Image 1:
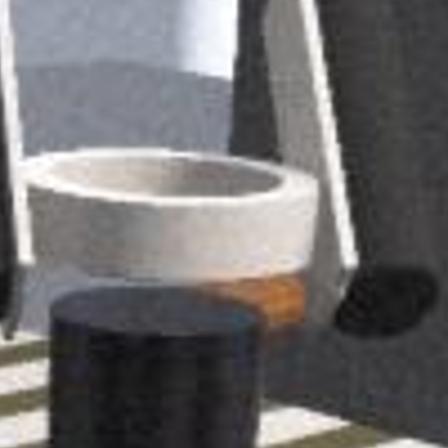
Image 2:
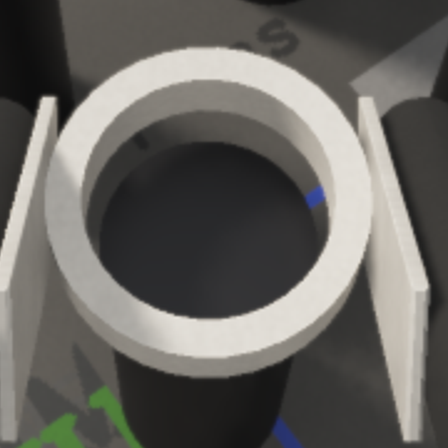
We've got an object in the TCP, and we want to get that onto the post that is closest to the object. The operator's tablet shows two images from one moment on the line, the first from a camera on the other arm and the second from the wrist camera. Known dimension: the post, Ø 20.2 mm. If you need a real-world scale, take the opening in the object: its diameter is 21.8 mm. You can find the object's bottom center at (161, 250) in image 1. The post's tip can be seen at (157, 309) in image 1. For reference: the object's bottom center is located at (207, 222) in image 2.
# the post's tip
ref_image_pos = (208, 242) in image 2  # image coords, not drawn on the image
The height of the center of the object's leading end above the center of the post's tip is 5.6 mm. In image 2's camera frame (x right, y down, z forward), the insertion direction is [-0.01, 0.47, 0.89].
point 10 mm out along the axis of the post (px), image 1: (162, 201)
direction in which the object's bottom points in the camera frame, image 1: [-0.05, 0.93, 0.37]
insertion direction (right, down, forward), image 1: [-0.03, 0.93, 0.37]
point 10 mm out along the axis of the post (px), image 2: (210, 204)
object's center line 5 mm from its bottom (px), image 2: (208, 202)
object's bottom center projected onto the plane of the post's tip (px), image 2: (207, 242)
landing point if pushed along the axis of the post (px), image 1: (159, 309)
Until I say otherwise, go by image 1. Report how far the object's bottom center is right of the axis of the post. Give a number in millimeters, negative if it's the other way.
0.1
